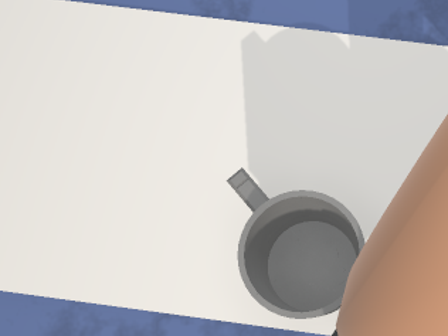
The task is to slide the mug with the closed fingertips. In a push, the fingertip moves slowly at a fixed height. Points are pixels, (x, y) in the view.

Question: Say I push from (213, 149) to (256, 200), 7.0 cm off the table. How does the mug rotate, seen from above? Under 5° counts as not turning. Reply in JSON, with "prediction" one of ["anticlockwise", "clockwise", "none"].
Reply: {"prediction": "none"}
